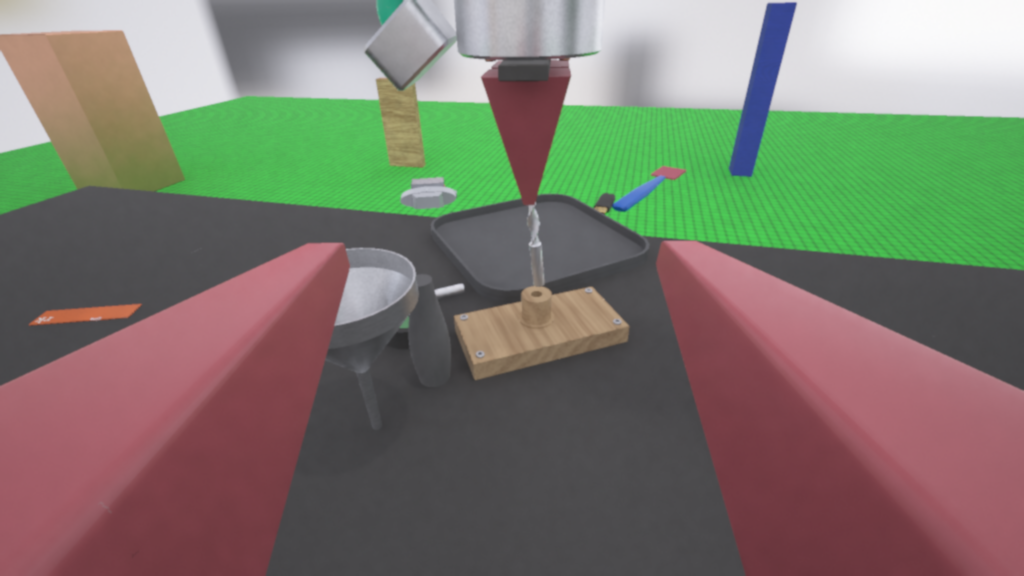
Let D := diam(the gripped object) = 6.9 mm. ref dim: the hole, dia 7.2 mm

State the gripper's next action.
Tilt the gripped object's rear end 5° right and 2° farther from the camera, pivoting on its bottom. Shift the gripped object 1 mm left. Then guide it straight in.
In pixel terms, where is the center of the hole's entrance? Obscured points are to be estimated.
[536, 294]
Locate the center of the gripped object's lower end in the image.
[539, 284]
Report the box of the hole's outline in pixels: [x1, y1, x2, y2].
[530, 290, 542, 297]
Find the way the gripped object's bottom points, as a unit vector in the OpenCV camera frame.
[0.11, 0.83, 0.55]
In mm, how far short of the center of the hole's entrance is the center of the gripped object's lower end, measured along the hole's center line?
7 mm
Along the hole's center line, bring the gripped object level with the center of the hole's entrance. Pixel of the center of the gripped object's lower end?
[538, 294]
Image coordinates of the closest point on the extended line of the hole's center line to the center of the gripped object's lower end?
[536, 284]
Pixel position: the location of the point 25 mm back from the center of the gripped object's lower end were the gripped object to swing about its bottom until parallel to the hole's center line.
[539, 247]
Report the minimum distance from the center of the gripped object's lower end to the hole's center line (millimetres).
1
